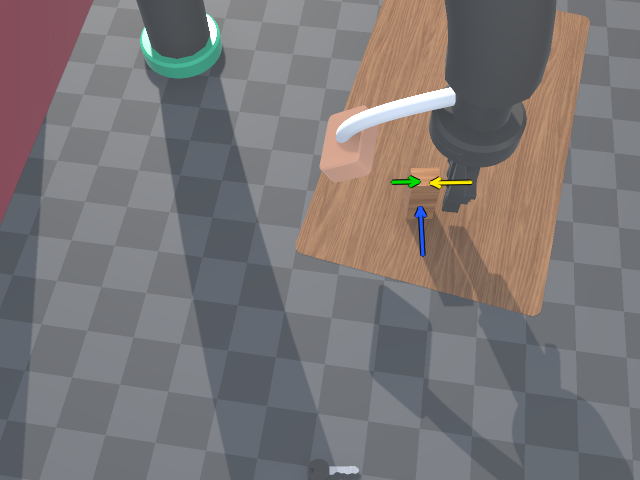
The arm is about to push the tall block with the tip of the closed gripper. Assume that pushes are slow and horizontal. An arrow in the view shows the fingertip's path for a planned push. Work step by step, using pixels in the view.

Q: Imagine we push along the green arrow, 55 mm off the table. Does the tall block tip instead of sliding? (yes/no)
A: Center of mass: (421, 194)
Path: (392, 182) to (418, 181)
The push is 55 mm up, and the edge of the base is 13 mm past the center of mass.
Tipping takes table friction over about 0.2, and most tables have more.
Answer: yes
